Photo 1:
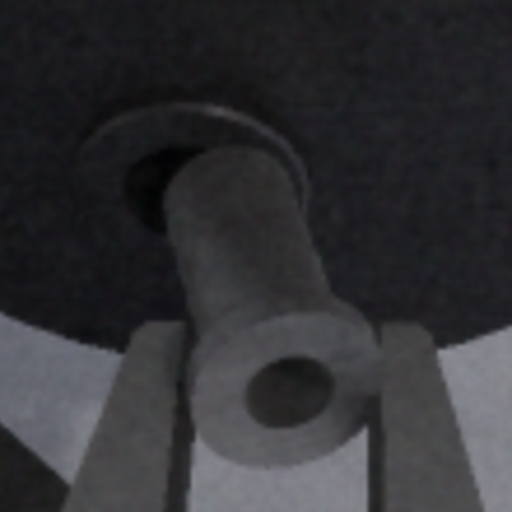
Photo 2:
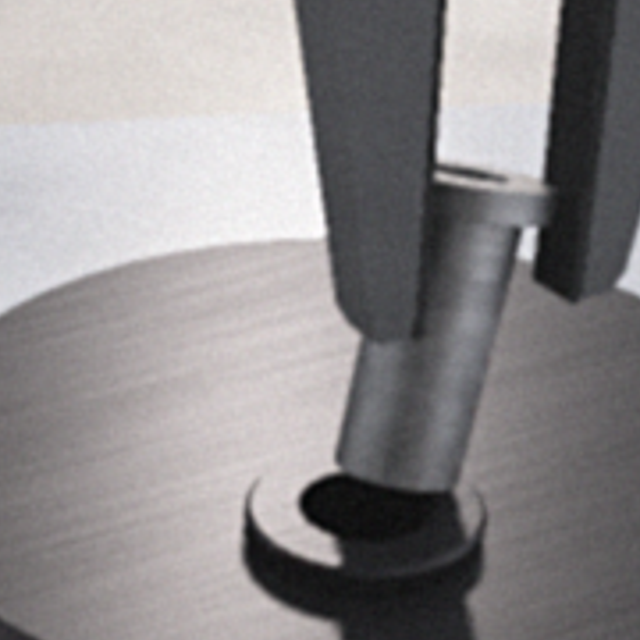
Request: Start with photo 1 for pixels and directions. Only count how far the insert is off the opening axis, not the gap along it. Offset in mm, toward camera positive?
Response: 1.3 mm
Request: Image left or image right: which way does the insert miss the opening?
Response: Image right
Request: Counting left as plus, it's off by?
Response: -2.6 mm
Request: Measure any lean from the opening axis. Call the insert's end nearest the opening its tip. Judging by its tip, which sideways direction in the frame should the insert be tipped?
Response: Right
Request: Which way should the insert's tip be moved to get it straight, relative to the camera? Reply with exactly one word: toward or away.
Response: toward
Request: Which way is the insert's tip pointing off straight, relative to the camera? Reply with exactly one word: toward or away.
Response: away
